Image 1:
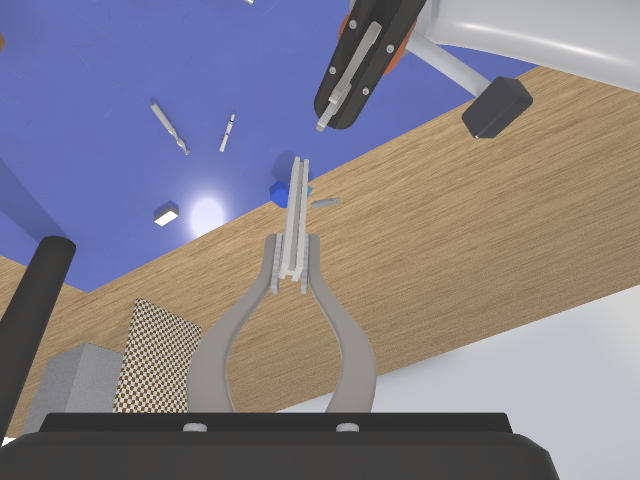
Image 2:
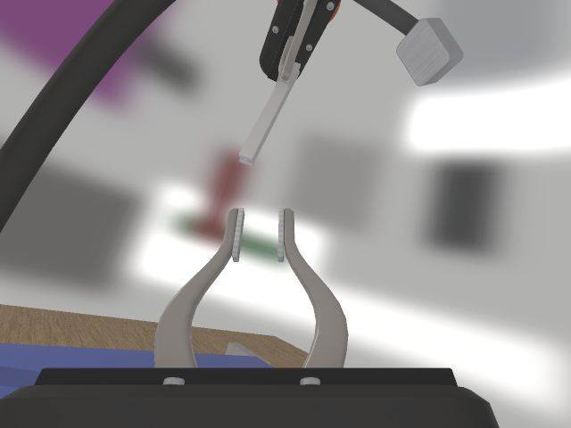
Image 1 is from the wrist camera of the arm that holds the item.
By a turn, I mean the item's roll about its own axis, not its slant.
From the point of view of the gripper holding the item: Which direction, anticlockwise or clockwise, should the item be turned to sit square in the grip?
Anticlockwise
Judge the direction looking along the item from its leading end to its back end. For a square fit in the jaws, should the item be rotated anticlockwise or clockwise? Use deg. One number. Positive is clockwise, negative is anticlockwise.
17
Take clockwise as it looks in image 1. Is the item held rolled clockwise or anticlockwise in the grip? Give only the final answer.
Clockwise
